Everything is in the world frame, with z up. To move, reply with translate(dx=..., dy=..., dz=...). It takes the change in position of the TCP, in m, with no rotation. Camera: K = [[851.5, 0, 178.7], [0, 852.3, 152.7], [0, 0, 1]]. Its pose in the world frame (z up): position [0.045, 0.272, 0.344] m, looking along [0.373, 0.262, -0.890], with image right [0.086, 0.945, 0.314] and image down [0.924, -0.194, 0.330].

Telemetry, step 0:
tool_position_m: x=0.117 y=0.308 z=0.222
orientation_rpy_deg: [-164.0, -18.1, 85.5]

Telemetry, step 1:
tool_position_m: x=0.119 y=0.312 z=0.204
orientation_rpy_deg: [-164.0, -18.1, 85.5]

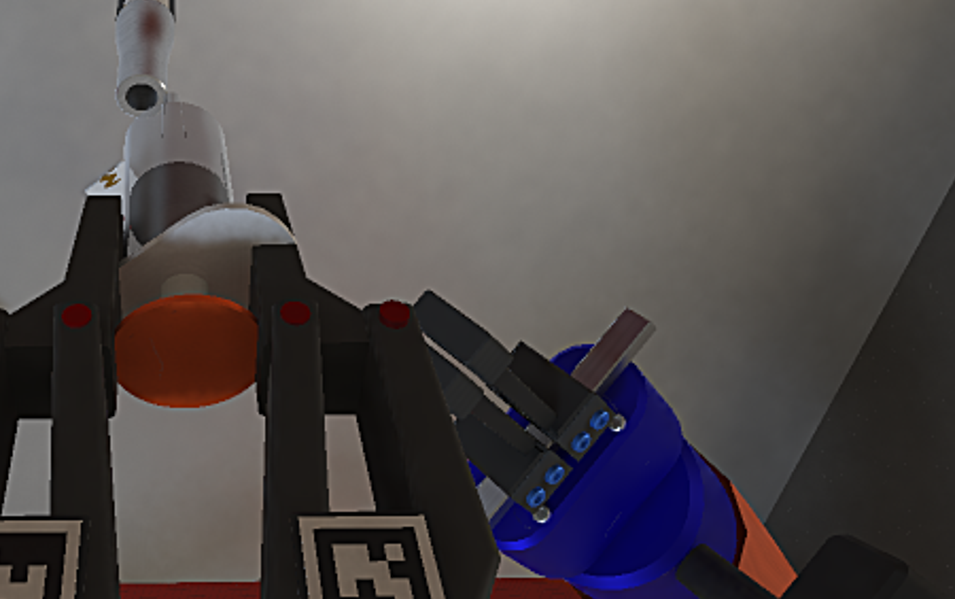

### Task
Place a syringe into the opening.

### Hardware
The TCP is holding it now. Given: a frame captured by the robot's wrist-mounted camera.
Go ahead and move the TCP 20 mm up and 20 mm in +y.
translate(dx=0.000, dy=0.020, dz=0.020)
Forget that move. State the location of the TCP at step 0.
x=0.117 y=0.308 z=0.222
